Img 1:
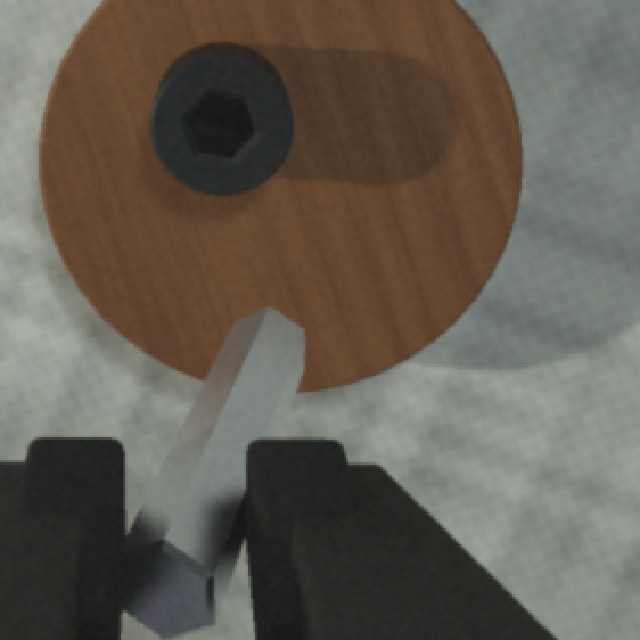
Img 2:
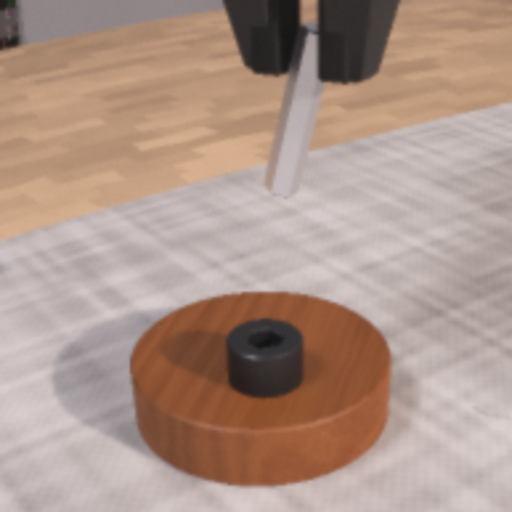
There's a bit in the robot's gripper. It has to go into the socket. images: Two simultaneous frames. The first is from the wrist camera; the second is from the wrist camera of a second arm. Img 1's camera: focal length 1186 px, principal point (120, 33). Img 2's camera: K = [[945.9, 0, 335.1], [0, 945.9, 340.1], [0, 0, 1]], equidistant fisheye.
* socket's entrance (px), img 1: (221, 127)
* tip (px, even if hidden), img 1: (270, 342)
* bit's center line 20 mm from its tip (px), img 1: (215, 471)
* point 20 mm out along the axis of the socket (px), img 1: (220, 182)
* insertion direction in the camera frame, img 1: [0.09, -0.16, 0.98]
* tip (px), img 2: (280, 190)
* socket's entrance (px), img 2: (264, 337)
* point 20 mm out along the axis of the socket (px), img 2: (262, 242)
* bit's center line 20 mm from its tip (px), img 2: (302, 94)
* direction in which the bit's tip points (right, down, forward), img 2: [-0.23, 0.79, 0.57]
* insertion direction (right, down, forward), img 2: [-0.02, 0.85, 0.52]
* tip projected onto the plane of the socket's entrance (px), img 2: (281, 304)
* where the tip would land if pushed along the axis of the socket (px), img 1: (261, 243)
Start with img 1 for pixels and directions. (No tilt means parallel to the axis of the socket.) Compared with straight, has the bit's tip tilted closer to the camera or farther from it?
Closer to the camera.
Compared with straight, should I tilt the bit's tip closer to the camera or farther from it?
Farther from the camera.
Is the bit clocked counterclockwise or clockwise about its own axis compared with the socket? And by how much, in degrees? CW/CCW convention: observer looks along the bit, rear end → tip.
clockwise, 18 degrees
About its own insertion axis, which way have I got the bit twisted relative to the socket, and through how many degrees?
Clockwise, through 18 degrees.
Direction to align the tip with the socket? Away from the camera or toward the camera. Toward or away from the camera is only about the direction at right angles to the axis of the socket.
toward
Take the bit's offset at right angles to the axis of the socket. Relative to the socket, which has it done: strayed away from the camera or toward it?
away
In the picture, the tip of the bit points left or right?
right
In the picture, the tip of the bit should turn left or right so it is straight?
left
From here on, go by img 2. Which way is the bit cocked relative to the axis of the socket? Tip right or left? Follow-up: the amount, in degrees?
left, 12 degrees
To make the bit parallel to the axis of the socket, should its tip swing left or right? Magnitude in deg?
right, 12 degrees
